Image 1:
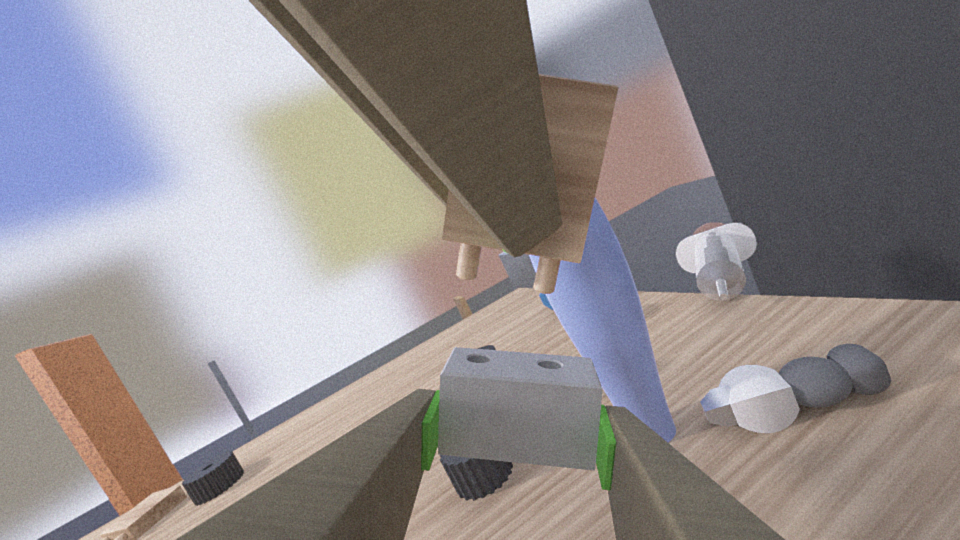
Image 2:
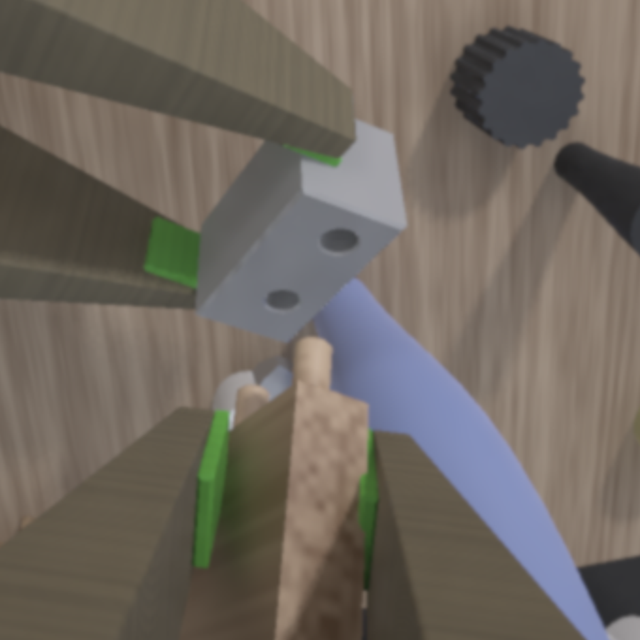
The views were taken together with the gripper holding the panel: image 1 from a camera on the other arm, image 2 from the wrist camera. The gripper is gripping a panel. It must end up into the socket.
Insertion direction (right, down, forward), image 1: [-0.04, 0.98, 0.17]
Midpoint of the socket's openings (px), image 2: [309, 273]
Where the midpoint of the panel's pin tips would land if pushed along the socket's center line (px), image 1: [500, 370]
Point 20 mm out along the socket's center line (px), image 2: [314, 370]
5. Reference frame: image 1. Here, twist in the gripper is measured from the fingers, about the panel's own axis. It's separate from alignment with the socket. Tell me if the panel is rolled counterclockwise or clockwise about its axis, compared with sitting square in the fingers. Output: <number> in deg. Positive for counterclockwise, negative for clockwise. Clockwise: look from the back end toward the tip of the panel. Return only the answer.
-26
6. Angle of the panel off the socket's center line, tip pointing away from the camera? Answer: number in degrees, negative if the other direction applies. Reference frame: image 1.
3
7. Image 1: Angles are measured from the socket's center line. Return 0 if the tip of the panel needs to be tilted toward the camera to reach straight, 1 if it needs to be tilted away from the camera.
0
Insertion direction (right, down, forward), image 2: [0.03, -0.70, 0.71]
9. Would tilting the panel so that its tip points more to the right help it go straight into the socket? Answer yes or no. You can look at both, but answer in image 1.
yes
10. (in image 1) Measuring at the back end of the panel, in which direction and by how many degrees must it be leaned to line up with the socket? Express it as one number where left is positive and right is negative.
+7°
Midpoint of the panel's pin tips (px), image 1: [504, 284]
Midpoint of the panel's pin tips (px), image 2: [282, 368]
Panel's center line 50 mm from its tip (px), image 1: [540, 80]
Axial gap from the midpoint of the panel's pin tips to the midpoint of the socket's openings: 23.7 mm
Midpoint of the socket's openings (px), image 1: [513, 360]
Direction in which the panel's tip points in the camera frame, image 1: [-0.15, 0.96, 0.24]
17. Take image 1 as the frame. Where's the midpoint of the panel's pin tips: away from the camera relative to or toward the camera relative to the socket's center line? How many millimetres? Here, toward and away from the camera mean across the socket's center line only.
Toward, 7.9 mm
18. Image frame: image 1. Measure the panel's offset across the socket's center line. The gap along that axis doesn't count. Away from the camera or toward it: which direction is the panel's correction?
Away from the camera.
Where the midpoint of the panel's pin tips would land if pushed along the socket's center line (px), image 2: [280, 250]
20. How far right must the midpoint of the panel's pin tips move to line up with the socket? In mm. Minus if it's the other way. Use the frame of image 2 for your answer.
5.2
